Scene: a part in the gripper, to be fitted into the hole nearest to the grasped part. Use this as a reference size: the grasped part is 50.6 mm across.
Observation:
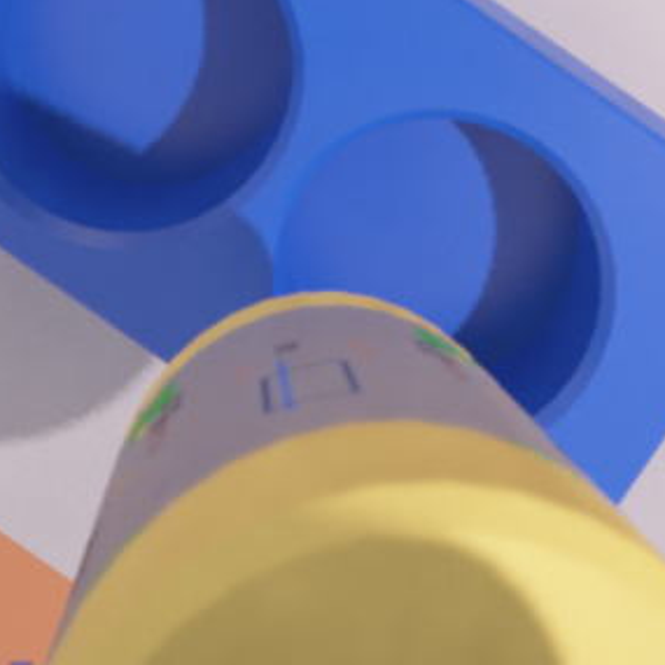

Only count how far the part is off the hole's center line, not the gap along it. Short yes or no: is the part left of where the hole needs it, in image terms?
Yes

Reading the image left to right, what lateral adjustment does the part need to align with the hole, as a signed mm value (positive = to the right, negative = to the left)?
+16.1 mm

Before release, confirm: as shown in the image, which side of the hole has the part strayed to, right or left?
Left

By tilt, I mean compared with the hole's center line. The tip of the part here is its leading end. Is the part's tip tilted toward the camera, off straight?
No.

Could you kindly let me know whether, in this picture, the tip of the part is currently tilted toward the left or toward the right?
The tip is tilted toward the left.

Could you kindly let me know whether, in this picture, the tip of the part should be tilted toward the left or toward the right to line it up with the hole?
The tip should be tilted toward the right.

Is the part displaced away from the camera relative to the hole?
Yes
